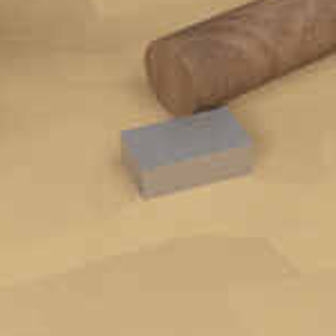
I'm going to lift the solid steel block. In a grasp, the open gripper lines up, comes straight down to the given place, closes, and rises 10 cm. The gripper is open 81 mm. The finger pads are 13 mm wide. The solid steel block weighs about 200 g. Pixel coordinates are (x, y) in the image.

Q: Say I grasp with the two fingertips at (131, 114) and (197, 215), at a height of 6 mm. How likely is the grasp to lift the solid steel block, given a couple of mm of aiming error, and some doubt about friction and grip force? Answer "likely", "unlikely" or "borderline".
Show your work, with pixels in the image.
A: Way in: clear.
The fingers overlap it by 11 mm from their tips.
Width at the pads: 30 mm
Once gripped, the pads press on it head-on.
Weight: about 200 g
Center of mass: (186, 152), 11 mm horizontally from the middle of where it's gripped
The pads can hold that.
Answer: likely
